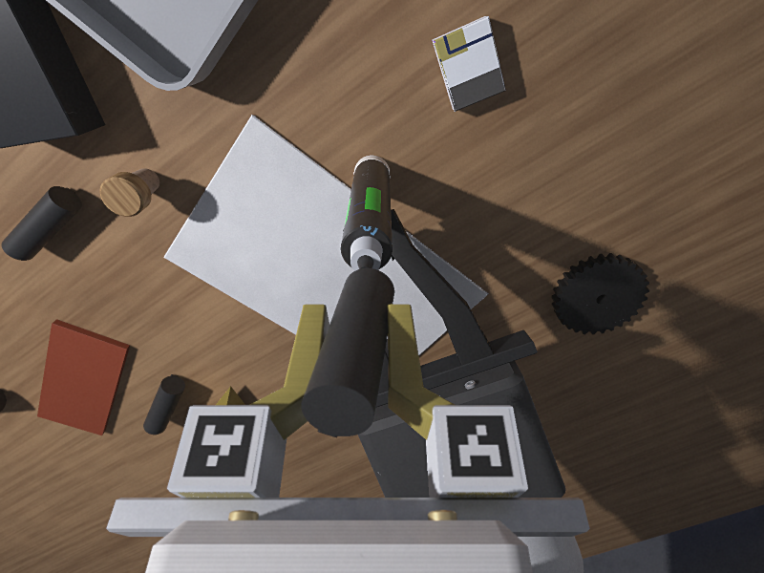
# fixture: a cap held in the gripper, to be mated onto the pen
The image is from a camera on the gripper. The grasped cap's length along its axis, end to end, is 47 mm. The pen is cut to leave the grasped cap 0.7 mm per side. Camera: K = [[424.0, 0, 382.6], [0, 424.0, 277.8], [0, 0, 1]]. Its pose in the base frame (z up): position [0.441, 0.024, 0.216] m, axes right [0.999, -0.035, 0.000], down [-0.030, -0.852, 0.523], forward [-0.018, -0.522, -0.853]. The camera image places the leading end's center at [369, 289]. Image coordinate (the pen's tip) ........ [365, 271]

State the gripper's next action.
Swing the cap's rear end 6.5° right, pivoting on its leading end. Move the cap 2 mm left and 1 mm toward the camera. Then guide it straight on.
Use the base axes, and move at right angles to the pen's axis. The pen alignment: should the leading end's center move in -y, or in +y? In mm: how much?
+y, 2 mm
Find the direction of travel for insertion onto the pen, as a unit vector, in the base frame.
[0.00, 0.00, -1.00]
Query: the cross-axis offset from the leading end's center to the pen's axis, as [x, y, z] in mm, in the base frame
[-1.6, 1.6, 0.0]
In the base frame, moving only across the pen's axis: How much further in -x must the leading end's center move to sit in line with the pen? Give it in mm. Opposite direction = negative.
2
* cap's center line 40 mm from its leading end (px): [344, 386]
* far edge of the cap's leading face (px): [368, 310]
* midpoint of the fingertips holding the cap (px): [358, 318]
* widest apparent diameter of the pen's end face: 10 px
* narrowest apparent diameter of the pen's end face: 9 px
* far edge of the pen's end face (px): [364, 275]
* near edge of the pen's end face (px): [365, 266]
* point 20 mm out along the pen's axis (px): [362, 307]
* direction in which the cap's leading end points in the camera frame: [0.11, -0.52, 0.85]
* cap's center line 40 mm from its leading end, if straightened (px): [364, 388]
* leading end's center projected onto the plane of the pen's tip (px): [370, 275]
